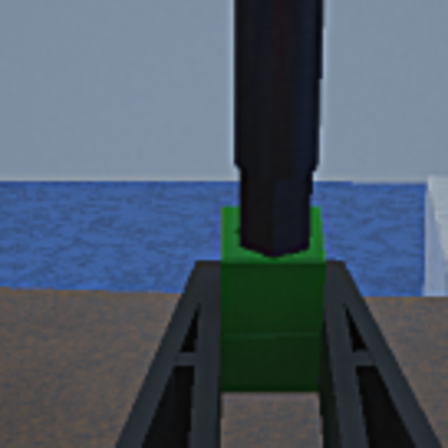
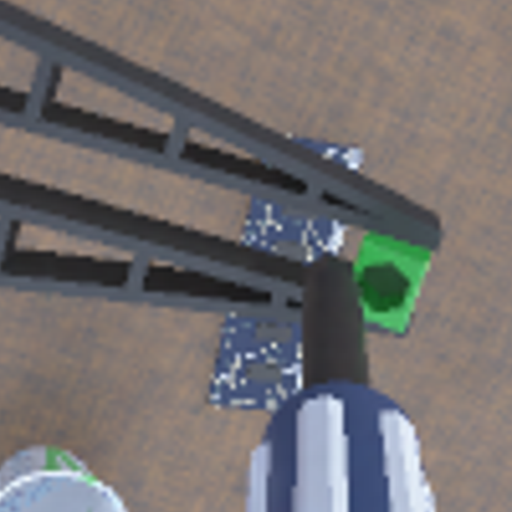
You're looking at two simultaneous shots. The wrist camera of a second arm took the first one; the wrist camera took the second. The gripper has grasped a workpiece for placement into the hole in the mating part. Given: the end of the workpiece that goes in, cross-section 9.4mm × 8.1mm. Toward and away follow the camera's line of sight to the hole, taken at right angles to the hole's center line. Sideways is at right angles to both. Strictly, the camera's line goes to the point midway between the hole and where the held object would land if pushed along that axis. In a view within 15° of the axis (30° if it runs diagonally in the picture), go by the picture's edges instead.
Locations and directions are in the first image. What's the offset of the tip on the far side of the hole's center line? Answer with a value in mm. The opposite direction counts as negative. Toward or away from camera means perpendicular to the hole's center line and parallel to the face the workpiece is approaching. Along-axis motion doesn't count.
-8.6

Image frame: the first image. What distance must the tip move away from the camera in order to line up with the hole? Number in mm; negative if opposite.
+8.6

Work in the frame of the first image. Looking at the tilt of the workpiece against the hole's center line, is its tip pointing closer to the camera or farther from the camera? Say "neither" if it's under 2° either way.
closer

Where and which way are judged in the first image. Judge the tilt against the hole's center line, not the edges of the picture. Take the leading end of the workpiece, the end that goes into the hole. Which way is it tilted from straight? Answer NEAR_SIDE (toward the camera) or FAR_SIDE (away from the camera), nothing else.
NEAR_SIDE
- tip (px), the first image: (274,241)
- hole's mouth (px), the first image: (272,231)
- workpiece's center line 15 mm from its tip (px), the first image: (277,120)
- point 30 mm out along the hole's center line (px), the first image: (276,13)
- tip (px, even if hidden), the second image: (330,277)
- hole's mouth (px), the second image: (382,287)
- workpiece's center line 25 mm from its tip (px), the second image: (333,325)
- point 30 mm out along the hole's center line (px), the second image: (361,335)
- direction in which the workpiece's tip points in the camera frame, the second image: [0.00, -0.43, 0.90]
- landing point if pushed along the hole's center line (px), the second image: (335,270)
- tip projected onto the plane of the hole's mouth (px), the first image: (274,275)

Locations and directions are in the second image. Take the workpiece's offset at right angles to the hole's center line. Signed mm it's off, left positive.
8.5 mm

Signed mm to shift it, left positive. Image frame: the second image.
-8.5 mm
